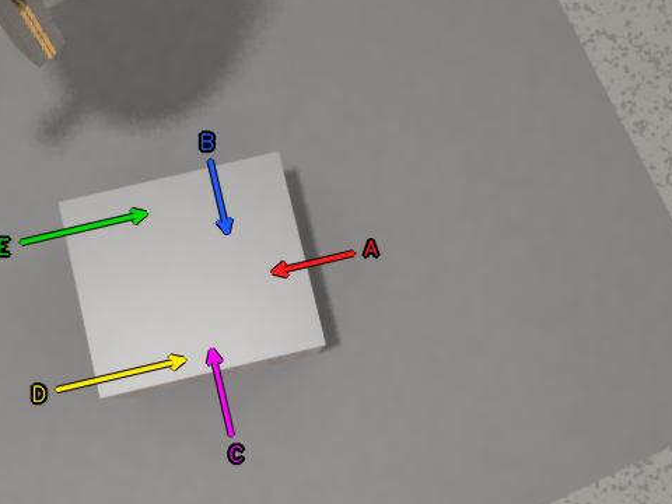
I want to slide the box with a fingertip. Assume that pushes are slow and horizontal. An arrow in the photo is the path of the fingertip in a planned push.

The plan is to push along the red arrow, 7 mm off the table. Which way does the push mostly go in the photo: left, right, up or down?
left

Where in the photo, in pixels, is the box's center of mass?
[197, 284]

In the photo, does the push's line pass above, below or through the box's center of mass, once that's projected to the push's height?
Through it

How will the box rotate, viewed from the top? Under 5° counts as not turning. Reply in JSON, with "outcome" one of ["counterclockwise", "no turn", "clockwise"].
{"outcome": "no turn"}
